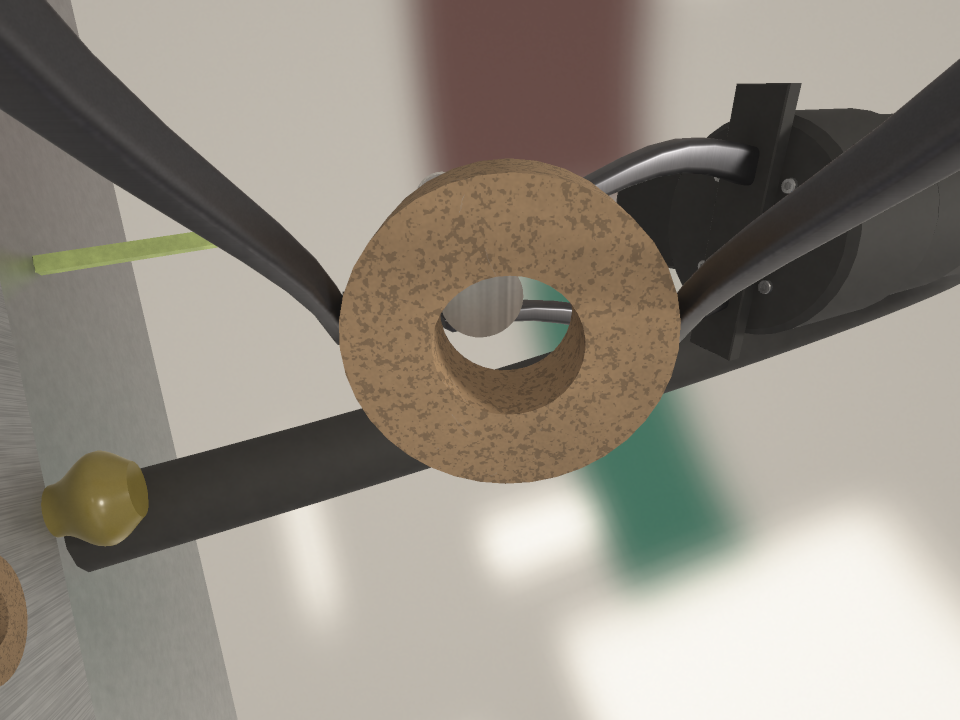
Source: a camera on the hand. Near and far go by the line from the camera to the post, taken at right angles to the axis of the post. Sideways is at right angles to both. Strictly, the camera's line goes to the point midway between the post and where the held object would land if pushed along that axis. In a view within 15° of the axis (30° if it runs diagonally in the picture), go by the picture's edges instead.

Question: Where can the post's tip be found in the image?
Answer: (482, 299)
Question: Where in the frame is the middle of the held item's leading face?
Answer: (505, 311)
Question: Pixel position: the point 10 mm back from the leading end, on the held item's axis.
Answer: (507, 330)
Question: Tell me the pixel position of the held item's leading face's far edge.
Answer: (553, 424)
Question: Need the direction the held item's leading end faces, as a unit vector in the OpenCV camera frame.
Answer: [0.02, -0.45, 0.89]
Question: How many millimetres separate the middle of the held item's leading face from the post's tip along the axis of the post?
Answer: 15.0 mm
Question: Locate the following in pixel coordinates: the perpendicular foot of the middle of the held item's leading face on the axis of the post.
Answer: (491, 322)
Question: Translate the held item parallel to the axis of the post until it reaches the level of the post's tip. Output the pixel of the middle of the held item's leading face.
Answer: (494, 289)
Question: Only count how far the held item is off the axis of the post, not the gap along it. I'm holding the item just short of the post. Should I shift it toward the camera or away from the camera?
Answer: I should shift it away from the camera.
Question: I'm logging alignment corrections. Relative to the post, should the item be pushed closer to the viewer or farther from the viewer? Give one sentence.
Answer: It should be pushed farther from the viewer.
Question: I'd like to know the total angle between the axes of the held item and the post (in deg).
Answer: 9
